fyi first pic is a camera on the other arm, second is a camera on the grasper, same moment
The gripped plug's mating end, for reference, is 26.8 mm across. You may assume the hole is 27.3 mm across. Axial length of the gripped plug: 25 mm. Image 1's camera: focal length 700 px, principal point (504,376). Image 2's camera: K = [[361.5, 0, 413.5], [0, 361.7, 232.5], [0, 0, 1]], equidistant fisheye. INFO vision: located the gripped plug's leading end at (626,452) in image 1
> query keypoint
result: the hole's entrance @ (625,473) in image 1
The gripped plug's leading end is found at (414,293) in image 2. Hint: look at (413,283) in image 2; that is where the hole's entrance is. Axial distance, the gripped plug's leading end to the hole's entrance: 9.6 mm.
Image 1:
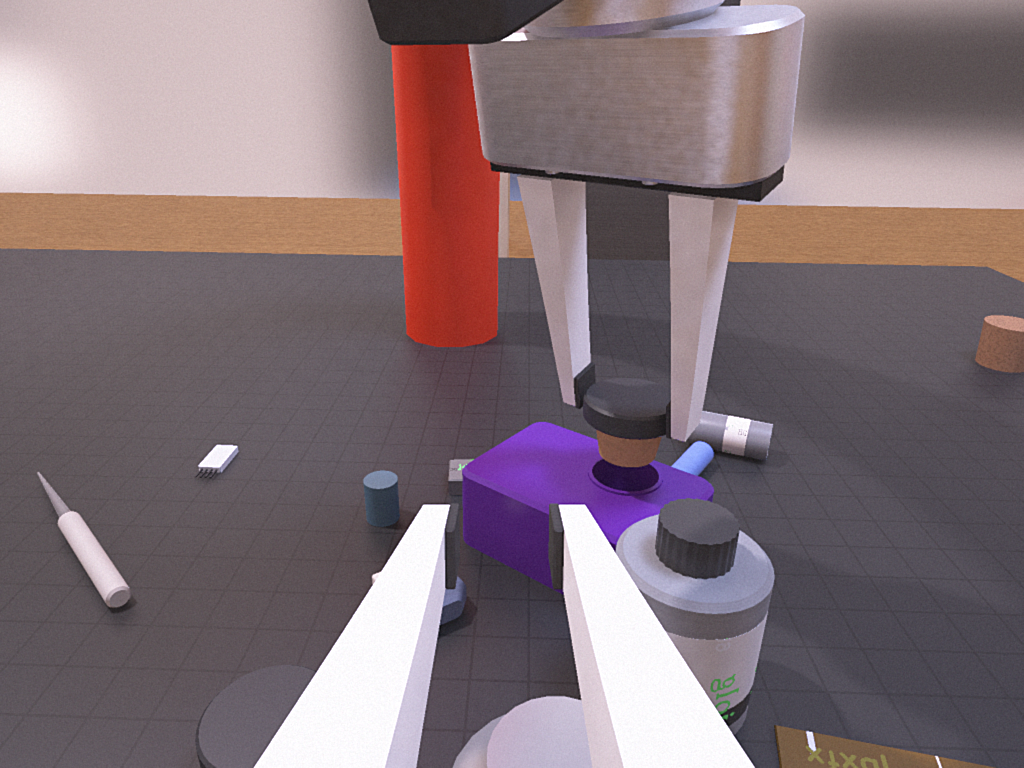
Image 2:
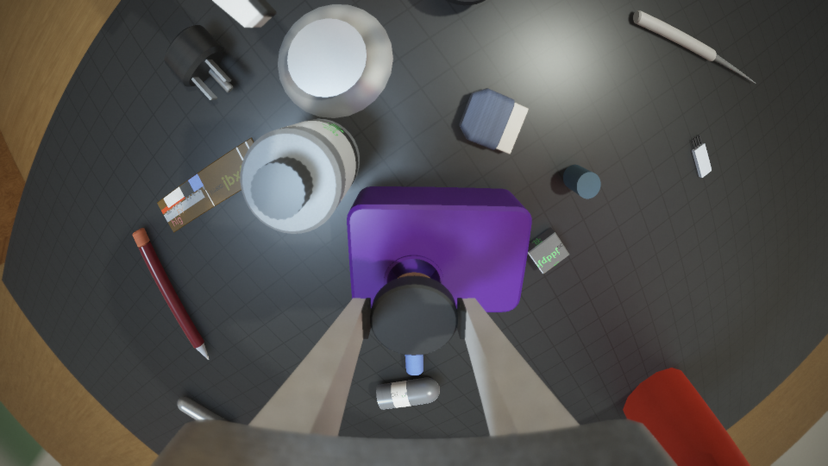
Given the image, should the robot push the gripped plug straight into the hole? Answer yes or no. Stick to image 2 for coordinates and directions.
Yes. It's lined up and straight, so guide it straight in.
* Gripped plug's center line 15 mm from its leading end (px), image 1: (630,419)
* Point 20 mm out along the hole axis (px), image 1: (629,430)
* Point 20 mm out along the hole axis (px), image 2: (413,304)
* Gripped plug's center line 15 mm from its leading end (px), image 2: (414,310)
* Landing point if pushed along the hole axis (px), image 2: (414,283)
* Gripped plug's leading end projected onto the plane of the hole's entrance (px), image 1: (625,472)
